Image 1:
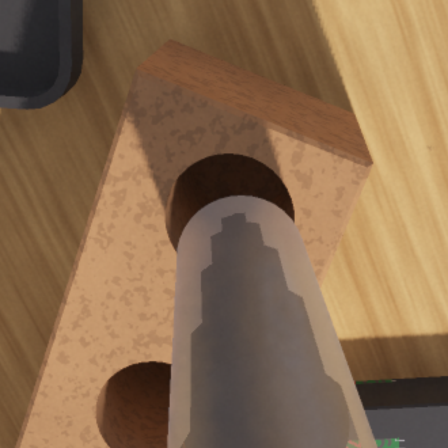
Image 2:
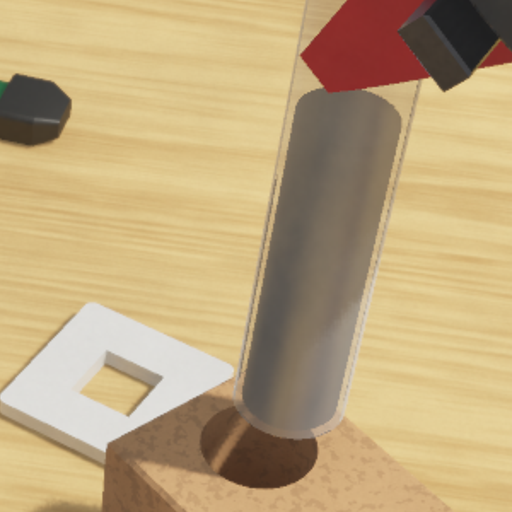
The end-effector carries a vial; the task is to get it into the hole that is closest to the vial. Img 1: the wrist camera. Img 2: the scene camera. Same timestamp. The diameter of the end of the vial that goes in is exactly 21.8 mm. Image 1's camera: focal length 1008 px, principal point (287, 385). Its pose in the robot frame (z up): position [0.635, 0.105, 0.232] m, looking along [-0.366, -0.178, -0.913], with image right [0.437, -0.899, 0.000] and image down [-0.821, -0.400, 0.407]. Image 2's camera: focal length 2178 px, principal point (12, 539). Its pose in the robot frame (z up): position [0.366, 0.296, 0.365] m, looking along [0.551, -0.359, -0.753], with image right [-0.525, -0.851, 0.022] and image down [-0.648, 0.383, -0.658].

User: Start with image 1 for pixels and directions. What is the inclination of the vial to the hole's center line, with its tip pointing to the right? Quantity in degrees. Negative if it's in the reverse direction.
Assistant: -5
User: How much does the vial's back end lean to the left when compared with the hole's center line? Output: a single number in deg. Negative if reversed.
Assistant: -5
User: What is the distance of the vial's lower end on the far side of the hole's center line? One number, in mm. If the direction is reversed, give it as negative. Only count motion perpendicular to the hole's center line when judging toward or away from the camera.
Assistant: 3.2
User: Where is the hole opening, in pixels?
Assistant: (229, 218)
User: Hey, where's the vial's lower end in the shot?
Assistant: (240, 257)
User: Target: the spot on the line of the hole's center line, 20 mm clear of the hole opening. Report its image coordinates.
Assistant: (223, 250)
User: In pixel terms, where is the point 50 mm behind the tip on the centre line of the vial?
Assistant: (258, 373)
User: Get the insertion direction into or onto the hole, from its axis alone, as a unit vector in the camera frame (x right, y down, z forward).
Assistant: [0.00, -0.41, 0.91]
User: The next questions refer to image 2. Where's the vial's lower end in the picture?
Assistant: (288, 405)
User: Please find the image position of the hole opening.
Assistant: (259, 445)
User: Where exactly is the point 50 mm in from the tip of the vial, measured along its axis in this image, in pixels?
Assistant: (332, 192)
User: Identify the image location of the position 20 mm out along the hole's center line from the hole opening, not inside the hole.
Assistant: (270, 372)
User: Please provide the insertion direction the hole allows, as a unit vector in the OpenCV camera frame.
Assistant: [-0.02, 0.66, 0.75]
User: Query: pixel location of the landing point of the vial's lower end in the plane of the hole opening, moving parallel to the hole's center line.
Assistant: (281, 445)
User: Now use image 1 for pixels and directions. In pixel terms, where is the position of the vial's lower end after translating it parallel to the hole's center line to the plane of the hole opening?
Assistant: (243, 239)
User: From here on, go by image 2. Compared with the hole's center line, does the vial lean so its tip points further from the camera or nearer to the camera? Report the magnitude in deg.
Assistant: nearer, 5°
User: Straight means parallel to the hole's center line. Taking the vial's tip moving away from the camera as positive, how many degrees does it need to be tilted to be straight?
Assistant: 5°
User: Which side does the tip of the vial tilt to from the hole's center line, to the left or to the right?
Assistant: left
